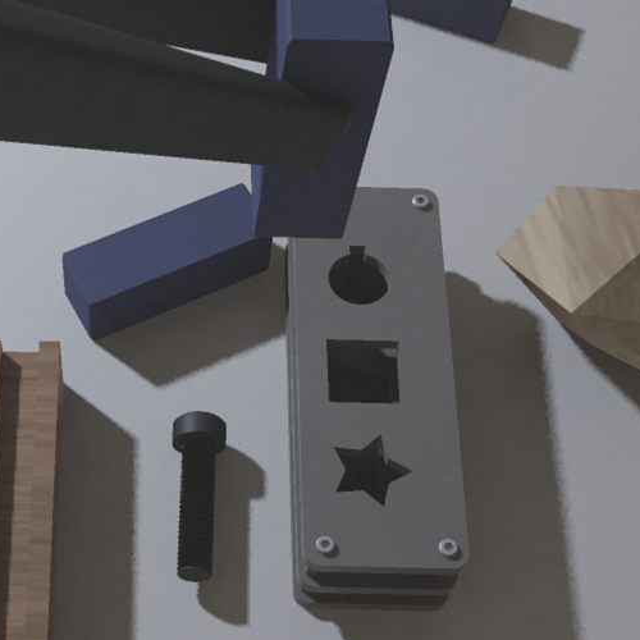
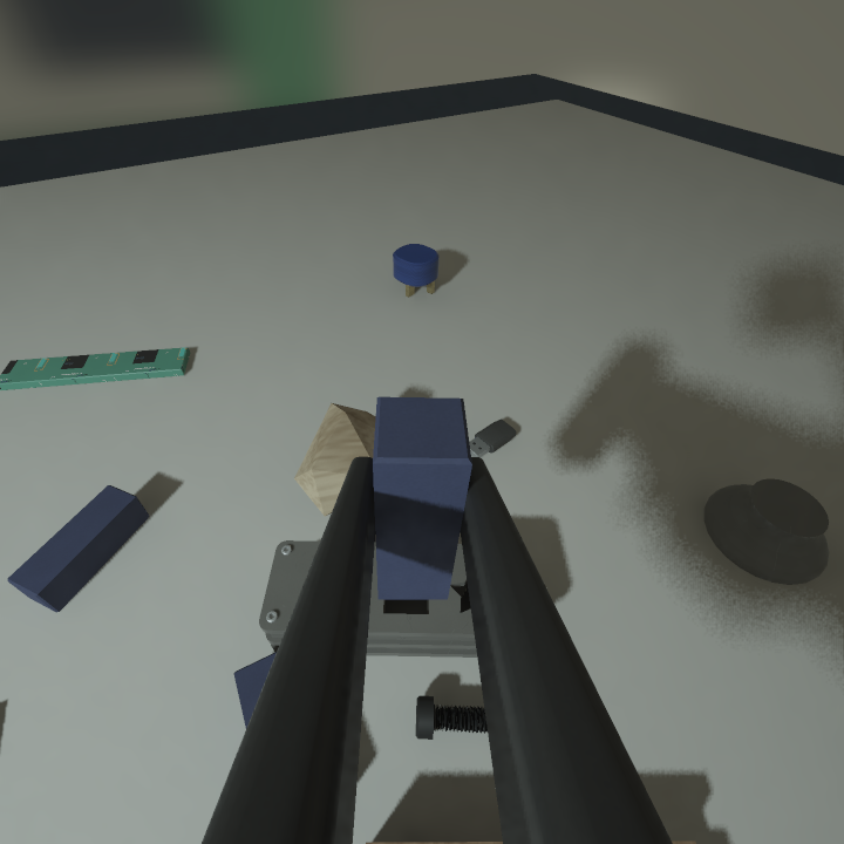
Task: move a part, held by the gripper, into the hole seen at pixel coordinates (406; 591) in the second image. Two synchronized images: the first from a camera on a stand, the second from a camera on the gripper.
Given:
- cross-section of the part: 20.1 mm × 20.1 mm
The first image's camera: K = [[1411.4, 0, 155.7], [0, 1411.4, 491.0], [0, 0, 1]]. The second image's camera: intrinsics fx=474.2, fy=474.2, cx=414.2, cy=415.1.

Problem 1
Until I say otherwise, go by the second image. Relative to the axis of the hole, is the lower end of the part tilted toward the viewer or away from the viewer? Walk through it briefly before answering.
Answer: Lower end at [412, 569]
50 mm back along its center line: [419, 461]
If it were straight, that would be at [415, 466]
The difference has a component of 5.2 px away from the viewer
At about 3.39 px/mm, that's 5.2 / 3.39 = 1.5 mm
Its tail end leans asin(1.5 / 50) = 2° that way, so its lower end points toward the viewer
Answer: Toward
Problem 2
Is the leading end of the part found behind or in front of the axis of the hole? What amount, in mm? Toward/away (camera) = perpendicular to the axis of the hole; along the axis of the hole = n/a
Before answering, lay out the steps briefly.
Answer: The second image: lower end at [412, 569], hole at [406, 591]
The first image: lower end at [295, 203], hole at [364, 371]
Let g be the gap along the axis, d the offset away from the second image's camera, and s the offset to the right in the second image
s ≈ 2.0 mm
In the second image it looks 6.5 mm out along the axis: 0.41 g + 0.91 d - 0.01 s = 6.5
In the first image it looks 32.7 mm out along the axis: 0.54 g + 0.23 d - 0.81 s = 32.7
Solving: g = 74.9 mm, d = -26.6 mm
Answer: 26.6 mm in front
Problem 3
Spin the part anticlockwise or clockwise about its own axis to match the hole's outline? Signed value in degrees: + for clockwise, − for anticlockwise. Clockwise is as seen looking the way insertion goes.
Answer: 1
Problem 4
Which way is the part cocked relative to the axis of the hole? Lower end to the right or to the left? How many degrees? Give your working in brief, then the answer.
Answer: Lower end at [412, 569]
50 mm back along its center line: [419, 461]
If it were straight, that would be at [415, 466]
The difference has a component of 3.6 px to the right
At about 4.33 px/mm, that's 3.6 / 4.33 = 0.8 mm
Its tail end leans asin(0.8 / 50) = 1° that way, so its lower end points to the left
Answer: 1° left
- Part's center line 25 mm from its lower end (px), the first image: [310, 131]
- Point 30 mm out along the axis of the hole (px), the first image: [381, 310]
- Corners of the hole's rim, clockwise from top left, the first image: [326, 339], [398, 340], [403, 403], [328, 402]
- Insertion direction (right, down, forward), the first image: [-0.01, 0.45, 0.89]
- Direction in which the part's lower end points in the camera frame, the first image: [-0.04, 0.43, 0.90]
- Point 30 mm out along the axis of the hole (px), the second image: [407, 559]
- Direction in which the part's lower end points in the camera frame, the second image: [-0.04, 0.72, 0.69]
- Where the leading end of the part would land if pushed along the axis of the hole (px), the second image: [409, 653]
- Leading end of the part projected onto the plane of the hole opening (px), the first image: [267, 375]
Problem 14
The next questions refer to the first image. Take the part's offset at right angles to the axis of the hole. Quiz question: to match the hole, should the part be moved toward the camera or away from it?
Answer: Away from it
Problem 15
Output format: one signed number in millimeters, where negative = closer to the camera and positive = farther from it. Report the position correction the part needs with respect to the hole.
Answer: 7.6
